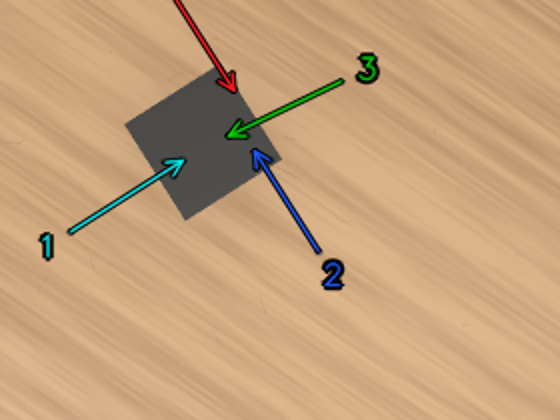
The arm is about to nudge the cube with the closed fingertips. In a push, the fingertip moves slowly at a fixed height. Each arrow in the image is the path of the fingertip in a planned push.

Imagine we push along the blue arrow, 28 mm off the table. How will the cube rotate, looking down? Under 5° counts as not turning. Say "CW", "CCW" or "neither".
CCW
